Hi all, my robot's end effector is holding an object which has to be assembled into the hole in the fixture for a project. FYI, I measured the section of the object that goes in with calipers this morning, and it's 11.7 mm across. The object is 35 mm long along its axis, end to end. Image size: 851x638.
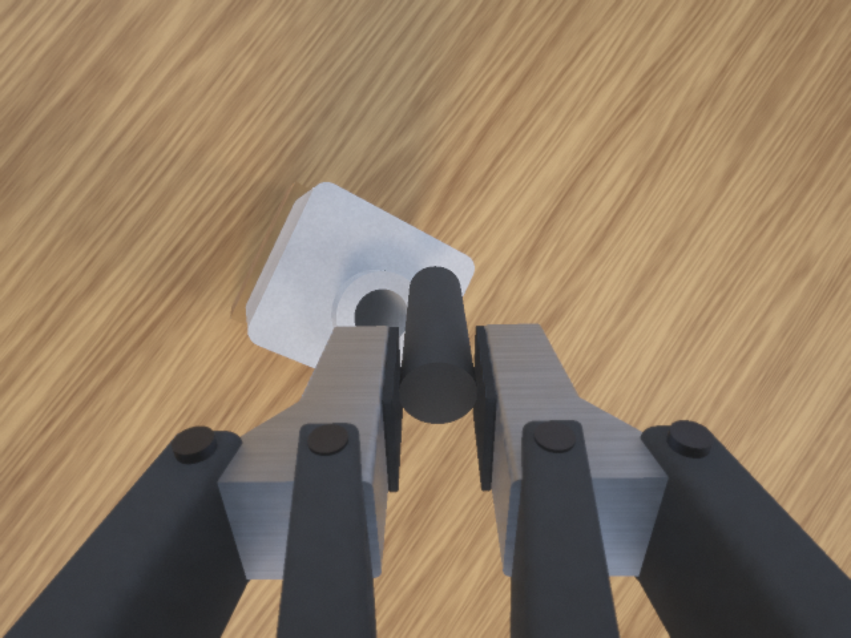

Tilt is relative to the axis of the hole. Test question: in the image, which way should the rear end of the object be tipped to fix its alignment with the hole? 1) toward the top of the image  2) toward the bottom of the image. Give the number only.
1
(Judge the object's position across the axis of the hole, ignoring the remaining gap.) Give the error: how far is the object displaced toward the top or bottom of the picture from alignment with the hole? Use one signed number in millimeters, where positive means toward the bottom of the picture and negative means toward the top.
-10 mm
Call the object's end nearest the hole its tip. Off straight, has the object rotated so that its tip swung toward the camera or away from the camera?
Away from the camera
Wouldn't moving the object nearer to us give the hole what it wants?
Yes
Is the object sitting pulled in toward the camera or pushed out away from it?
Pushed out away from the camera, 7 mm.
